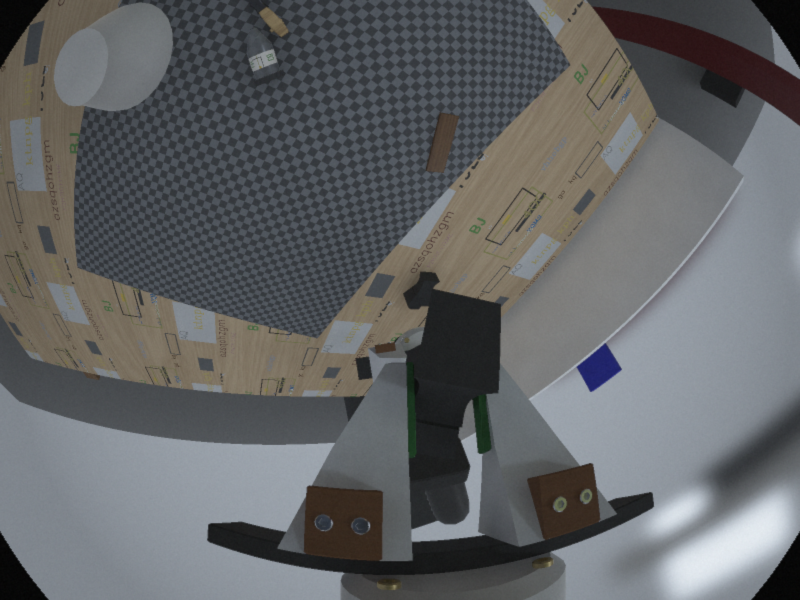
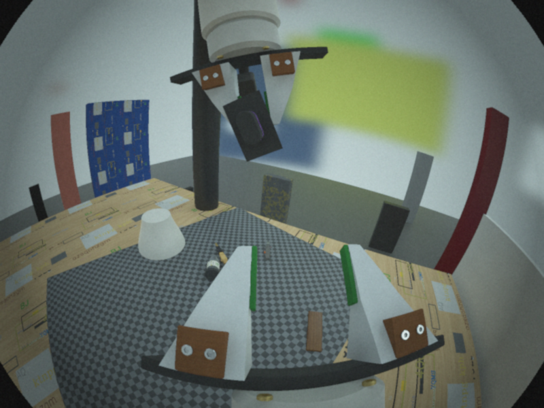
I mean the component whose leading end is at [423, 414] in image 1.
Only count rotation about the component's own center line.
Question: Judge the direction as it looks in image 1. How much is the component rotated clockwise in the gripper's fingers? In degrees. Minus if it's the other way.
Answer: 13

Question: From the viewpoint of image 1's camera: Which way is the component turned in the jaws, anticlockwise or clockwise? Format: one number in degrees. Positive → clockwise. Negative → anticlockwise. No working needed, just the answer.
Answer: 13

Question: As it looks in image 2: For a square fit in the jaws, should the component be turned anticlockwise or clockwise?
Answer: clockwise

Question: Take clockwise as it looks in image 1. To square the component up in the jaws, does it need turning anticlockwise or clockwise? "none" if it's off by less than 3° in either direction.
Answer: anticlockwise
